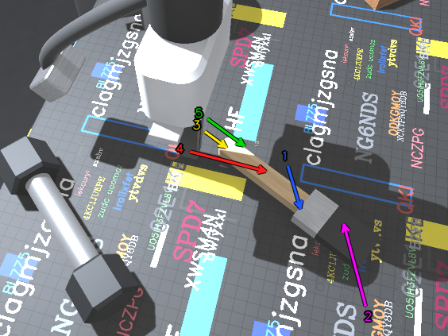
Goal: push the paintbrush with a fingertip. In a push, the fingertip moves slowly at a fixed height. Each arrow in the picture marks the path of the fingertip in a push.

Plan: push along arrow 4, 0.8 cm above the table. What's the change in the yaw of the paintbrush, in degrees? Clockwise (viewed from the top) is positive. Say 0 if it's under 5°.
16
